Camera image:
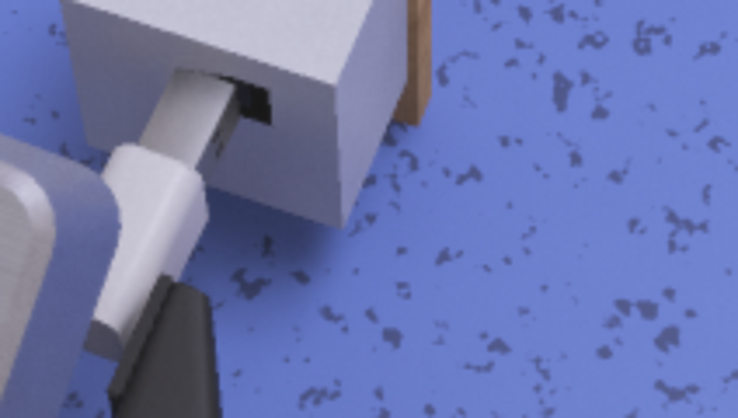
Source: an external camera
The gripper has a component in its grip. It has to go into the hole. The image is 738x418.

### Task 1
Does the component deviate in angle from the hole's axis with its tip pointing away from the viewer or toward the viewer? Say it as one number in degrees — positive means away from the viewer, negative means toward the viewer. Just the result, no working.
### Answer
-1
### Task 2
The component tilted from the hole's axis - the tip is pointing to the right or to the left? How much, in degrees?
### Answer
1° right
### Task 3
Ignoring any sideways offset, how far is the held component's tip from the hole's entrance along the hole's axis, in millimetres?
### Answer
0 mm
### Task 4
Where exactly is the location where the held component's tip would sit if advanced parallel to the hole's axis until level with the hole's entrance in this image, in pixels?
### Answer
(209, 87)
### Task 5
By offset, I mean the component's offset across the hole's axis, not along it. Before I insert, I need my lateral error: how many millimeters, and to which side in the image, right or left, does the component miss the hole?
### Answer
3 mm, left
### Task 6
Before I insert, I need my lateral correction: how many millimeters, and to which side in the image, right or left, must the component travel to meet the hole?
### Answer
3 mm, right
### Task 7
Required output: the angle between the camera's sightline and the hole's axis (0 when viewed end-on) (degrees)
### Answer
64
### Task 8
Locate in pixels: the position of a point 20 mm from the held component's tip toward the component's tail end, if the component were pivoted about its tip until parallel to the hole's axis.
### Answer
(138, 242)
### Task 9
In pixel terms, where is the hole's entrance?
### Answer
(238, 97)
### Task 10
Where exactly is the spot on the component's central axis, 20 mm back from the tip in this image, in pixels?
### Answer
(133, 241)
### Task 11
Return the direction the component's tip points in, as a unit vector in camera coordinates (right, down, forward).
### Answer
[0.39, -0.81, 0.44]
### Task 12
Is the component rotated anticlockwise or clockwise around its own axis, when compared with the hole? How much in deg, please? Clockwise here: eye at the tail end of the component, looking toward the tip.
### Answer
0°
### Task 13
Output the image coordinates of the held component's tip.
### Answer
(208, 89)
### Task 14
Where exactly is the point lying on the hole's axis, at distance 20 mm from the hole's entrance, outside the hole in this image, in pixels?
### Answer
(168, 250)
